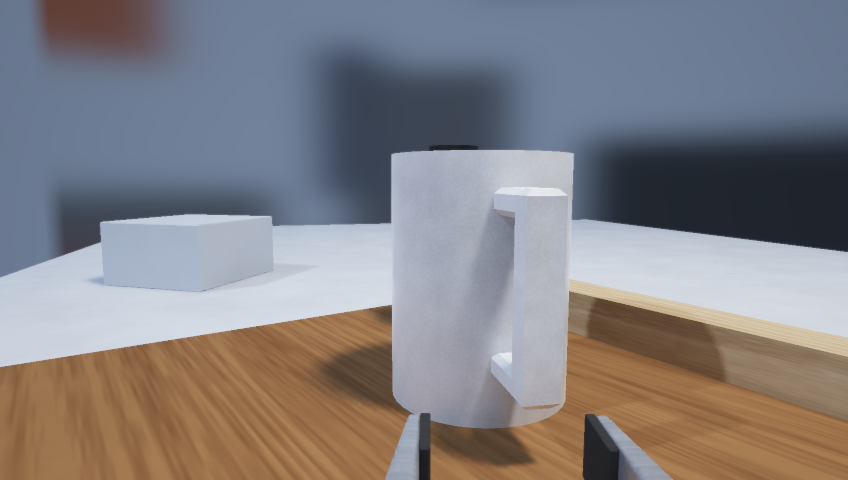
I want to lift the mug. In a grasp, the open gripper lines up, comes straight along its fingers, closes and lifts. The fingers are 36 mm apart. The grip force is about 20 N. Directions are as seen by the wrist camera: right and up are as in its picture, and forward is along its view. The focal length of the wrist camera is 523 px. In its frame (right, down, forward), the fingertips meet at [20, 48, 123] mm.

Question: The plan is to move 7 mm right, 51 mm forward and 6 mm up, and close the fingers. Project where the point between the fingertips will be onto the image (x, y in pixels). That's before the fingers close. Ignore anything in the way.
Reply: [503, 366]

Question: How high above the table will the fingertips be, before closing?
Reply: 23 mm

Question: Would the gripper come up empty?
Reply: No

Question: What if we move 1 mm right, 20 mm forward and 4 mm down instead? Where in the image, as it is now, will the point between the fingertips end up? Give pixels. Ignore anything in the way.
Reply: [499, 429]
